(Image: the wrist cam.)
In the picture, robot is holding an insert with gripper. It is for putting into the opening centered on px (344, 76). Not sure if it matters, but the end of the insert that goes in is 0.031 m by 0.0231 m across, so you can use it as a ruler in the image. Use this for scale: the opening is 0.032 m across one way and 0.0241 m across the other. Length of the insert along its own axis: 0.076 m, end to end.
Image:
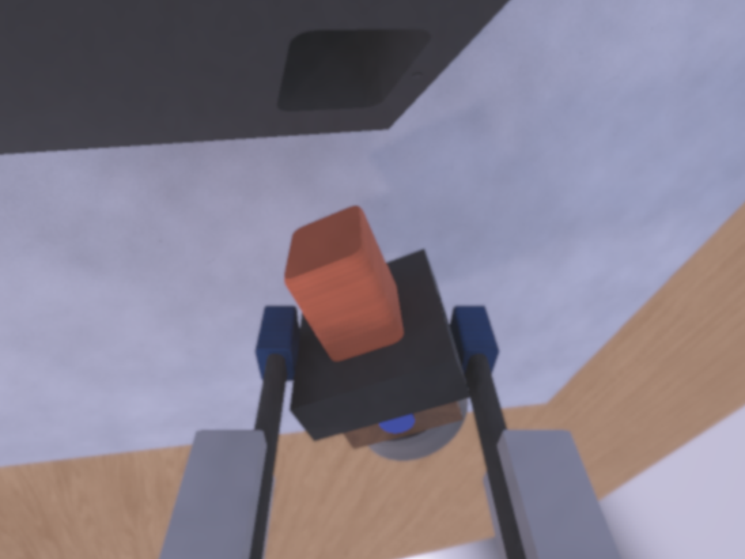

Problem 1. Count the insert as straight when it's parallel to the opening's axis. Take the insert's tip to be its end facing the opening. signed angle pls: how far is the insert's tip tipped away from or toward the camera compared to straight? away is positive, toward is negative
-30°

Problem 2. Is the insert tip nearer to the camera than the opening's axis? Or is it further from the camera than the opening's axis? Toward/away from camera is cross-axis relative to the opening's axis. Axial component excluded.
further

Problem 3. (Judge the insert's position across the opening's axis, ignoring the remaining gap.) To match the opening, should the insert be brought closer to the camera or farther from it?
Closer

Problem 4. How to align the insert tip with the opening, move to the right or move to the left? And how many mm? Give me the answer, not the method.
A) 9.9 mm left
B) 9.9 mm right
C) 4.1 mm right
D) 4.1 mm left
B

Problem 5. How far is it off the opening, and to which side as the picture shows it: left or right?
9.9 mm to the left

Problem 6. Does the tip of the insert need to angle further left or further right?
Further right

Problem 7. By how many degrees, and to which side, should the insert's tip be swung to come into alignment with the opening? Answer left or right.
17 degrees, right

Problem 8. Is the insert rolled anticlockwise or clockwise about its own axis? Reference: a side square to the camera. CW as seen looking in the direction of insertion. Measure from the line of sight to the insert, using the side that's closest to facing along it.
anticlockwise

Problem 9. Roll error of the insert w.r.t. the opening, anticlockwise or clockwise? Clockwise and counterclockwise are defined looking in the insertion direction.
anticlockwise

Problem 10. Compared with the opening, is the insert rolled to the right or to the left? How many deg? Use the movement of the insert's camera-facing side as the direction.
23 degrees left

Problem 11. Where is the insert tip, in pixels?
(323, 239)

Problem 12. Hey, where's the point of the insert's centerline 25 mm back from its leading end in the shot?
(358, 307)

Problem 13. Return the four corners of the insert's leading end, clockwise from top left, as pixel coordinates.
(293, 229), (359, 202), (362, 251), (282, 282)

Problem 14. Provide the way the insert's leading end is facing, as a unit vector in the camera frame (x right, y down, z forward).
[-0.39, -0.71, -0.59]

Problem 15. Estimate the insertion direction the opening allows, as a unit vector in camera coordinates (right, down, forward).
[-0.14, -0.98, -0.13]

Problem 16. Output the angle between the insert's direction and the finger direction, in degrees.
85

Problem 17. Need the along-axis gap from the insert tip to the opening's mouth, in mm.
26.7

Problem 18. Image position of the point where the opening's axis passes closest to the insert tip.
(363, 219)

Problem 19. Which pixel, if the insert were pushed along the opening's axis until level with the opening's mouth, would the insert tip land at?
(308, 138)

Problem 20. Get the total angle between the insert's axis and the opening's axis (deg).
34
